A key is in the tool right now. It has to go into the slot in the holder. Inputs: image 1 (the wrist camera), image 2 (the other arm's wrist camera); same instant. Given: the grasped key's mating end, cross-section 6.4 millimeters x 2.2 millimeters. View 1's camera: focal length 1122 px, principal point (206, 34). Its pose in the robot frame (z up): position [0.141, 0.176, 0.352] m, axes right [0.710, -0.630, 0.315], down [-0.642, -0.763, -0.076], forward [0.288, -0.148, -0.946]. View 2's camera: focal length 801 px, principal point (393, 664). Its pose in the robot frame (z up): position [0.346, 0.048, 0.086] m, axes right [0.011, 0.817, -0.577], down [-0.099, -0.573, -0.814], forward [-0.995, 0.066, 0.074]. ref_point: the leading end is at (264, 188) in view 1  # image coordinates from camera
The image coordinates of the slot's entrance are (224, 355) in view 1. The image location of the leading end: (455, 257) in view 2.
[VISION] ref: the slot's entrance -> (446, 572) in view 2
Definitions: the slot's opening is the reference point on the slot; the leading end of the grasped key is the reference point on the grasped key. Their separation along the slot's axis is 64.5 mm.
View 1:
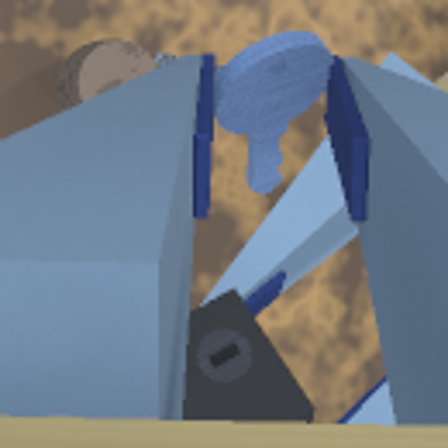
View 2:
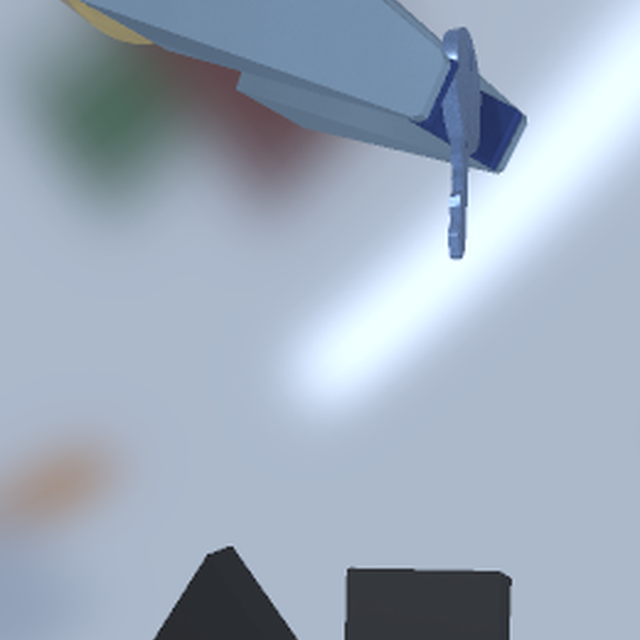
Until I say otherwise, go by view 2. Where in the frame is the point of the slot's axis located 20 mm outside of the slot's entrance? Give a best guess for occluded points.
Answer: (450, 481)

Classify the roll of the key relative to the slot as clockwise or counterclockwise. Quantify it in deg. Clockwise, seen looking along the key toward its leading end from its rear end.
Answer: Can't tell exactly from this view: somewhere between 32 degrees clockwise and 2 degrees clockwise. A closer look or another angle would help.

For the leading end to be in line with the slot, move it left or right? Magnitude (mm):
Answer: 0 mm

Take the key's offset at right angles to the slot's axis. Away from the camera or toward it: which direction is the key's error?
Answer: Toward the camera.

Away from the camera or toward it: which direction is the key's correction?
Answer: Away from the camera.

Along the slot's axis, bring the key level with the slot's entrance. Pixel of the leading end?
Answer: (444, 570)

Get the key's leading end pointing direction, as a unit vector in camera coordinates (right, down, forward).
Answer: [-0.03, 1.00, 0.07]

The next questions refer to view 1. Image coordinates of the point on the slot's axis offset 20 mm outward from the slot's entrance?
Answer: (225, 317)

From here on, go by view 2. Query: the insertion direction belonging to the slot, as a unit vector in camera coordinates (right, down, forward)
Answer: [-0.03, 1.00, 0.07]

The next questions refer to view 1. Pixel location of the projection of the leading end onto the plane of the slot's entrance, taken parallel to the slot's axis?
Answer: (254, 333)

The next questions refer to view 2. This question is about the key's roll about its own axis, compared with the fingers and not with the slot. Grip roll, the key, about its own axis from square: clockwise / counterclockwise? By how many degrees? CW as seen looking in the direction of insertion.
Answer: Hard to tell from this view: somewhere between 19 degrees counterclockwise and 49 degrees counterclockwise. A closer look or another angle would help.

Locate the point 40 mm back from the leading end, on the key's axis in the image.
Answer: (463, 54)

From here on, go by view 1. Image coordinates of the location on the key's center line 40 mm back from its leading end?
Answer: (274, 55)

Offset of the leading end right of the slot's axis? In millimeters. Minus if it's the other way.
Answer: 6

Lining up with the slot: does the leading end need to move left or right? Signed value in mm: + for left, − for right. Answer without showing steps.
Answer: 6
